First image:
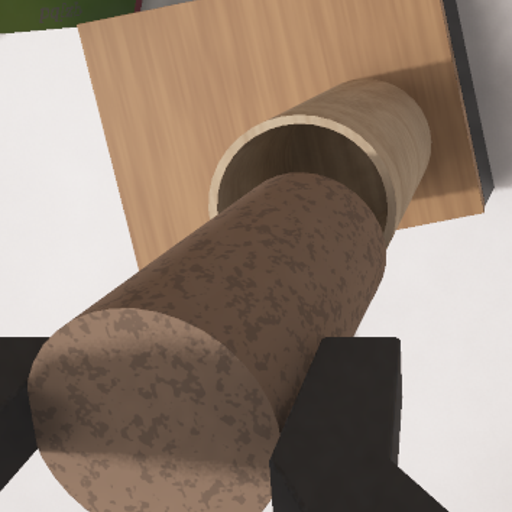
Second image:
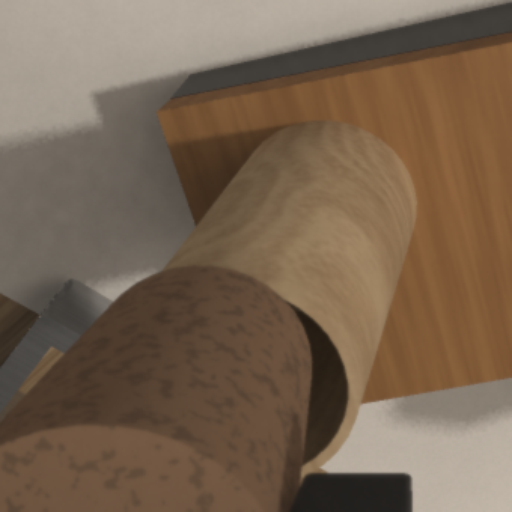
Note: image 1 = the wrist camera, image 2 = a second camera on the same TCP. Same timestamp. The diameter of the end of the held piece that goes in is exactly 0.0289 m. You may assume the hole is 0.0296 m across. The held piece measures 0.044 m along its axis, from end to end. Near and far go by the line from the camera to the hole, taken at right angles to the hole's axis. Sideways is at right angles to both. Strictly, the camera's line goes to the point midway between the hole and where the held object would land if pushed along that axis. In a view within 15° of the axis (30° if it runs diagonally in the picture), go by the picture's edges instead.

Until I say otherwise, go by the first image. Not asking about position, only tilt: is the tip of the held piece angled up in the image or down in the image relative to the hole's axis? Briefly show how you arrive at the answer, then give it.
Tip at (309, 247)
30 mm back along its center line: (216, 356)
If it were straight, that would be at (246, 325)
The difference has a component of 32.4 px down in the image
At about 7.5 px/mm, that's 32.4 / 7.5 = 4.3 mm
Its back end leans asin(4.3 / 30) = 8° that way, so its tip points up in the image
Final answer: up
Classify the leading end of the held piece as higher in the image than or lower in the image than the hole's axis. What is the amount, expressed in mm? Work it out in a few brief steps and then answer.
Tip at (309, 247), hole at (302, 207)
Gap along the axis ≈ 4.5 mm
Pushed straight in, it lands at (316, 239)
Its miss has a component of 31.1 px down in the image
Scale that way ≈ 5.63 px/mm
Offset = 31.1 / 5.63 = 5.5 mm
Final answer: lower, 5.5 mm
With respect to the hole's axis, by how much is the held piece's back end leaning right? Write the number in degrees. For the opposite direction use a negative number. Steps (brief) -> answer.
Tip at (309, 247)
30 mm back along its center line: (216, 356)
If it were straight, that would be at (246, 325)
The difference has a component of 32.7 px left
At about 7.78 px/mm, that's 32.7 / 7.78 = 4.2 mm
Its back end leans asin(4.2 / 30) = 8° that way, so its tip points right
Final answer: -8
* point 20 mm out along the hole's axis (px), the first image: (264, 246)
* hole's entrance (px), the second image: (234, 386)
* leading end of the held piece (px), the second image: (201, 368)
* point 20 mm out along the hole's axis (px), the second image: (180, 490)
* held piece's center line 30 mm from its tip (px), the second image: (138, 504)
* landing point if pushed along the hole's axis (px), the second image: (212, 349)
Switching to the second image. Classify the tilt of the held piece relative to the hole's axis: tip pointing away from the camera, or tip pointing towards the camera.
away
